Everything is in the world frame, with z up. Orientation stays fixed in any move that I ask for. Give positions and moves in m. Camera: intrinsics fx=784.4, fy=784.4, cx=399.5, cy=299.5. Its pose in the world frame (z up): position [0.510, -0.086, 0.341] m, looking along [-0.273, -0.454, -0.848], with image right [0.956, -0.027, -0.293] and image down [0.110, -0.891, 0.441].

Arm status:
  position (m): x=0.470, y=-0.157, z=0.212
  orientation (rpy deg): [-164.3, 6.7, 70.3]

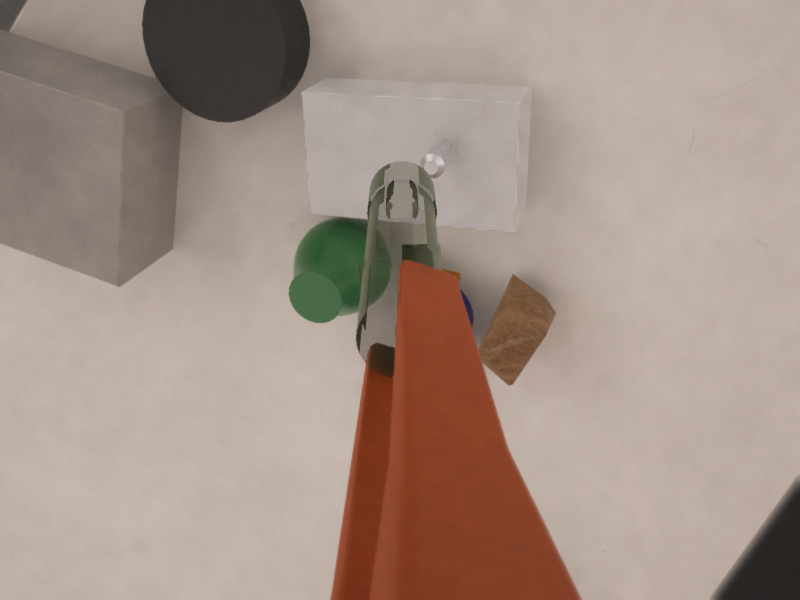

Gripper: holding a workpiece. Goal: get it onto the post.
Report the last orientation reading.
[-164.3, 6.7, 70.3]
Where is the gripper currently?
x=0.470, y=-0.157, z=0.212
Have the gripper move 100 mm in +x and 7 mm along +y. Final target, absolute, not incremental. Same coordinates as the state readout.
x=0.570, y=-0.150, z=0.212
